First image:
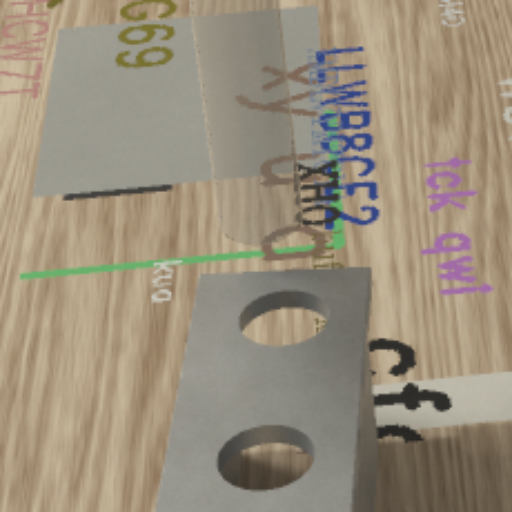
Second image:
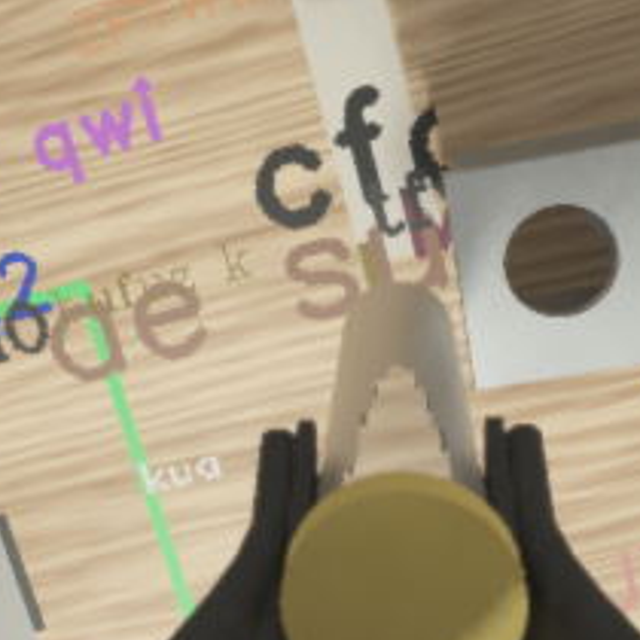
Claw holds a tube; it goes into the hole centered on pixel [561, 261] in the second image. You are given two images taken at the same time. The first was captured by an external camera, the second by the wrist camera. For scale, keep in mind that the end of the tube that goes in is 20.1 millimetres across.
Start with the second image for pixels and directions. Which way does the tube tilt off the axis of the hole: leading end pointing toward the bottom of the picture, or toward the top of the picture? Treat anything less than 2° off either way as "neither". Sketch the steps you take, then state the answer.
Leading end at [397, 334]
50 mm back along its center line: [399, 412]
If it were straight, that would be at [399, 411]
The difference has a component of 0.5 px toward the bottom of the picture
At about 6.53 px/mm, that's 0.5 / 6.53 = 0.1 mm
Its tail end leans asin(0.1 / 50) = 0° that way
Answer: neither

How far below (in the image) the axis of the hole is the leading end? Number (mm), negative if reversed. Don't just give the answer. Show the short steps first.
Leading end at [397, 334], hole at [561, 261]
Gap along the axis ≈ 4.9 mm
Pushed straight in, it lands at [397, 328]
Its miss has a component of 70.3 px toward the bottom of the picture
Scale that way ≈ 5.37 px/mm
Offset = 70.3 / 5.37 = 13.1 mm
Answer: 13.1
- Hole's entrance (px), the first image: [284, 317]
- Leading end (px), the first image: [261, 223]
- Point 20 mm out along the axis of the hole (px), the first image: [275, 246]
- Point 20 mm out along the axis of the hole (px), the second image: [575, 282]
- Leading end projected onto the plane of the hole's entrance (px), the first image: [263, 240]
